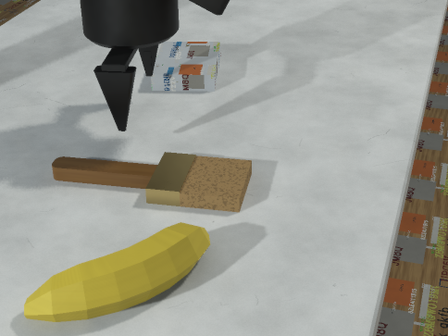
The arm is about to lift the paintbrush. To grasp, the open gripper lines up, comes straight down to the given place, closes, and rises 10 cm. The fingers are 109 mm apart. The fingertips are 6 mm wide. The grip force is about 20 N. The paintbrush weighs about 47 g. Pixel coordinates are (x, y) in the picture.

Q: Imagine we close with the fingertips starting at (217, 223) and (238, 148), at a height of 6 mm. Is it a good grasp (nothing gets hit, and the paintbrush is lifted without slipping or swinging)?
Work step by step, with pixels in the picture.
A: Way in: clear.
The fingers overlap it by 6 mm from their tips.
Width at the pads: 56 mm
Once gripped, the pads press on it head-on.
Weight: about 47 g
Center of mass: (167, 178), 48 mm horizontally from the middle of where it's gripped
The pads can hold that.
Answer: Yes
